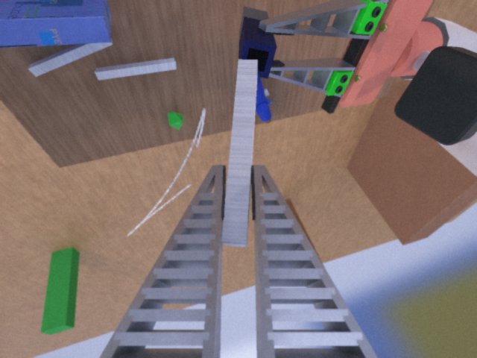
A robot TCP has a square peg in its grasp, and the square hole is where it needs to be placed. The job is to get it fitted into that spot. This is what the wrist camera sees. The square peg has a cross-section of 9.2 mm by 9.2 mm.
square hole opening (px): (256, 60)
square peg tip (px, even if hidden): (248, 65)
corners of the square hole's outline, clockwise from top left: (249, 47), (269, 51), (263, 72), (244, 68)
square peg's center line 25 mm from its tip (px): (245, 108)
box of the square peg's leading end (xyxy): [239, 59, 256, 71]
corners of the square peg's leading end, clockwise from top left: (239, 59), (256, 59), (256, 71), (240, 71)
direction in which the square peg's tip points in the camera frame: [0.07, -0.93, 0.35]
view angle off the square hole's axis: 19.8°
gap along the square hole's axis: 2.5 mm
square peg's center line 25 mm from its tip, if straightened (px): (249, 88)
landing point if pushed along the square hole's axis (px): (248, 63)

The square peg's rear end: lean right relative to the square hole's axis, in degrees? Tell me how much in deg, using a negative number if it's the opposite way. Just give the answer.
-6.3

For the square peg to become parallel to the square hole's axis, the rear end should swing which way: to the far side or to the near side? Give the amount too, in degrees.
near side, 25.2°

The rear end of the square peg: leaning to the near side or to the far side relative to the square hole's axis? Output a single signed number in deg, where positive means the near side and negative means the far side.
-25.2

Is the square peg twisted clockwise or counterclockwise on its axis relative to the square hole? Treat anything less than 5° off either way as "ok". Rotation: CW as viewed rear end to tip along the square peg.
counterclockwise

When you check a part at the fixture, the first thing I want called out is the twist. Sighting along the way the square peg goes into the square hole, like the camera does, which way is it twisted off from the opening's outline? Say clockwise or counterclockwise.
counterclockwise

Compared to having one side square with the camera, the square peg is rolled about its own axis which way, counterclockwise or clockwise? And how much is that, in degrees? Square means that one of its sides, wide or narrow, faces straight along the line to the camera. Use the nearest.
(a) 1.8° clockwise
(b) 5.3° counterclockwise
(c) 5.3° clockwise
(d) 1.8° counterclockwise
b

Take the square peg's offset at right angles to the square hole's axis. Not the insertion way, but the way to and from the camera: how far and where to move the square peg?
1.3 mm closer to the camera

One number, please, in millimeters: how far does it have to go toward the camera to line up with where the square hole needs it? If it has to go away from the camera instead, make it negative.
+1.3 mm
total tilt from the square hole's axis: 25.9°
